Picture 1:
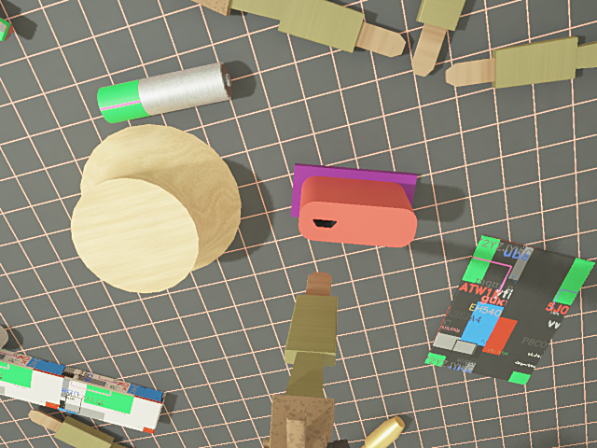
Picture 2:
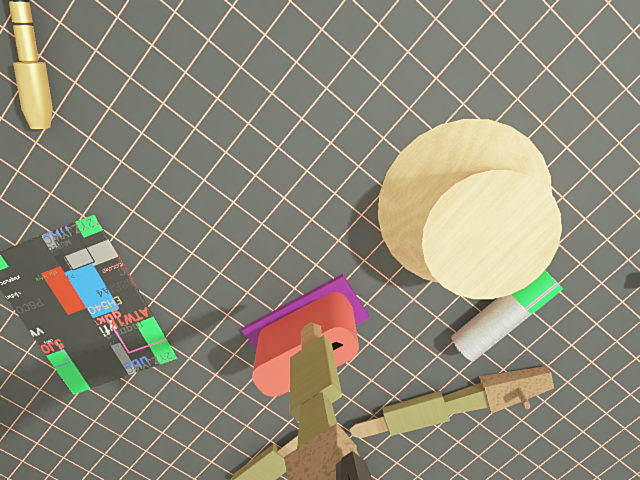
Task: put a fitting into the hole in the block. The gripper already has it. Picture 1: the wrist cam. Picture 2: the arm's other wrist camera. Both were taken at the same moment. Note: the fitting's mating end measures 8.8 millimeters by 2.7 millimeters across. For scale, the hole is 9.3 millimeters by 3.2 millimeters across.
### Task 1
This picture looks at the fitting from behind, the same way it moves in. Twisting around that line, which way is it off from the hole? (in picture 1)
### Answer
Counterclockwise.
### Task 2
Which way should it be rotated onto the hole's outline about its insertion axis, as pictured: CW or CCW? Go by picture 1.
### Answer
CW
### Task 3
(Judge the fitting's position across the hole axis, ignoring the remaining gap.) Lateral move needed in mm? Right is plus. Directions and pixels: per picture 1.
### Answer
1.8 mm
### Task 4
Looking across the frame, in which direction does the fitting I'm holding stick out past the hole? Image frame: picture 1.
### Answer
To the left.
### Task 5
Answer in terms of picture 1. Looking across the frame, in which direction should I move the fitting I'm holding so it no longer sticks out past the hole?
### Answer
To the right.
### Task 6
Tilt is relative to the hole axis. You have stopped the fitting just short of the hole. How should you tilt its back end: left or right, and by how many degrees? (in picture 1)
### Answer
Right, 4.2°
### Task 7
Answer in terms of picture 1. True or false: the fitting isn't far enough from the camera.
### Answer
False
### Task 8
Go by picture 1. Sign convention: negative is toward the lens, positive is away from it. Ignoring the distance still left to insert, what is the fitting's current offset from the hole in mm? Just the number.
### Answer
17.2
